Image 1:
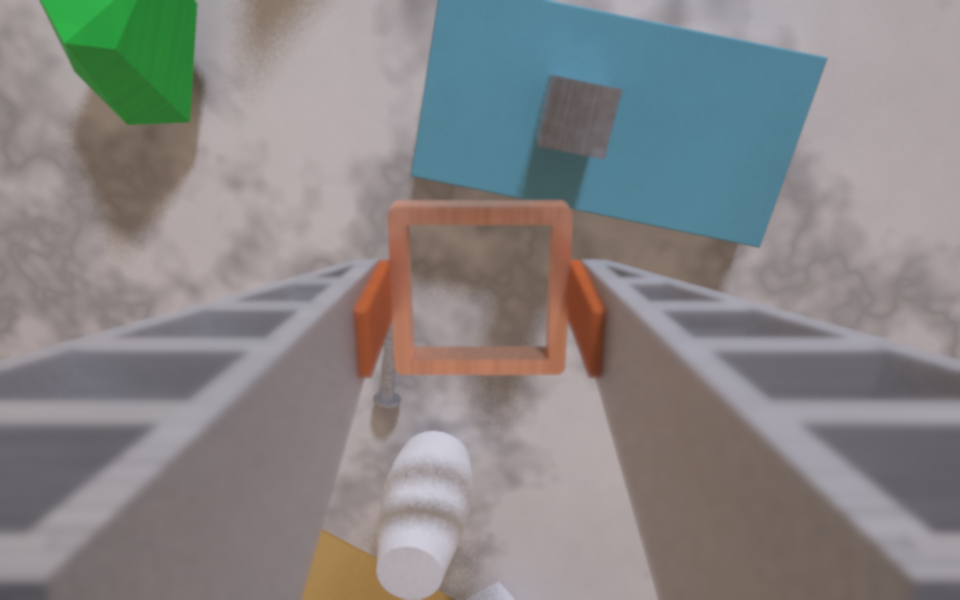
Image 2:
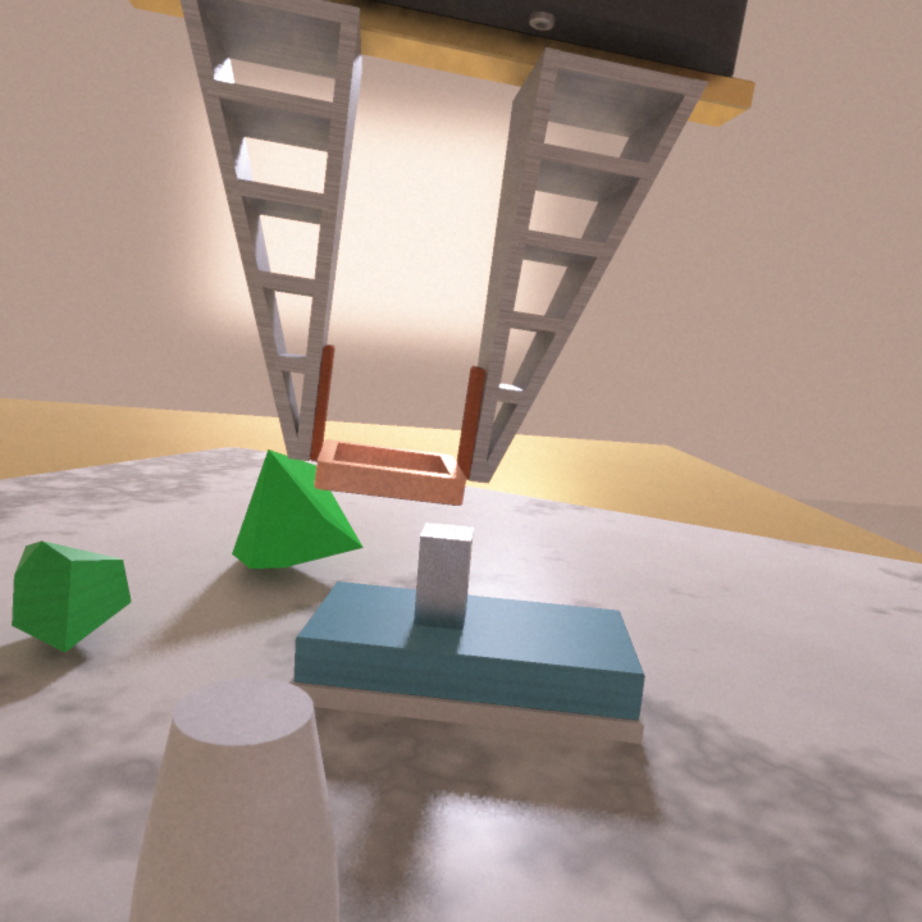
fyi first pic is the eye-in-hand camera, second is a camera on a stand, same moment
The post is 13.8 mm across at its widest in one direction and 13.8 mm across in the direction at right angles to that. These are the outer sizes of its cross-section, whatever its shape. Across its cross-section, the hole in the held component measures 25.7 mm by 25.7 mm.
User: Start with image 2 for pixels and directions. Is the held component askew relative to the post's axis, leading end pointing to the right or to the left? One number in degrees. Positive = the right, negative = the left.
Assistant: -3.8
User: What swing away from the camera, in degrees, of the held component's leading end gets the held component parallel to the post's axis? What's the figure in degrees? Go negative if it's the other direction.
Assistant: 0.4
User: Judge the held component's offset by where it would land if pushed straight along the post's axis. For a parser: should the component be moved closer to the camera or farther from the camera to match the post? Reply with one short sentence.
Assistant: It should be moved farther from the camera.
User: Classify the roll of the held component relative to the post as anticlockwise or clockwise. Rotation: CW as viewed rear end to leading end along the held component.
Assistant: anticlockwise
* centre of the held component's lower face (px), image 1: (480, 284)
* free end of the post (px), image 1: (579, 118)
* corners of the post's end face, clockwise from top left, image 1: (553, 75), (622, 89), (604, 159), (537, 145)
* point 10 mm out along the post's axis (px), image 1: (583, 121)
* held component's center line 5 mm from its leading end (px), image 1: (480, 292)
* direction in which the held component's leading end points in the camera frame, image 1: [0.00, -0.34, 0.94]
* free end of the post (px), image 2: (447, 531)
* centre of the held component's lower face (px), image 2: (387, 483)
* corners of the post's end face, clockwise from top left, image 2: (426, 523), (473, 527), (470, 540), (420, 535)
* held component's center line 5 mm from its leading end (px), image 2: (390, 462)
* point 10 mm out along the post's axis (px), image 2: (450, 496)
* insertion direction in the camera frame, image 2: [-0.08, 0.98, 0.17]
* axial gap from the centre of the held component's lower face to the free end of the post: 18.9 mm
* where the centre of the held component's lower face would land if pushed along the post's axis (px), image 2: (382, 560)
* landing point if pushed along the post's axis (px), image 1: (485, 257)
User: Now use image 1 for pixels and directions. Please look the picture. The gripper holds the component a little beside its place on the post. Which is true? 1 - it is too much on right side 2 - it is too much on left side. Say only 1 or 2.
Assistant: 2
